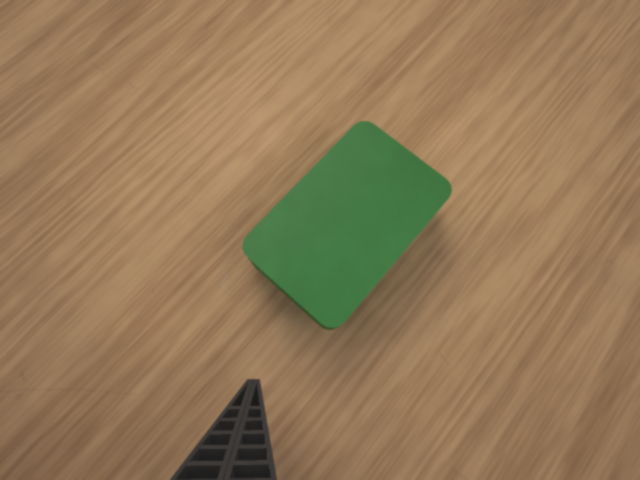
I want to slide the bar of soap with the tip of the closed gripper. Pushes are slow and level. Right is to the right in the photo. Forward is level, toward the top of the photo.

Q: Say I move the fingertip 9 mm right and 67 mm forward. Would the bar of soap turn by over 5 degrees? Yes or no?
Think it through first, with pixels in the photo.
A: The push goes from [254, 392] to [279, 238].
In the photo, it goes mostly up.
The center of mass is at [347, 225]. Projected to the push's height, it's at [348, 221].
The push's line passes left of the center of mass.
Pushing up, left of the center of mass, turns it clockwise.
Answer: Yes

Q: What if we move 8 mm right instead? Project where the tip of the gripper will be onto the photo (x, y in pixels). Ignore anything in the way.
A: [273, 392]
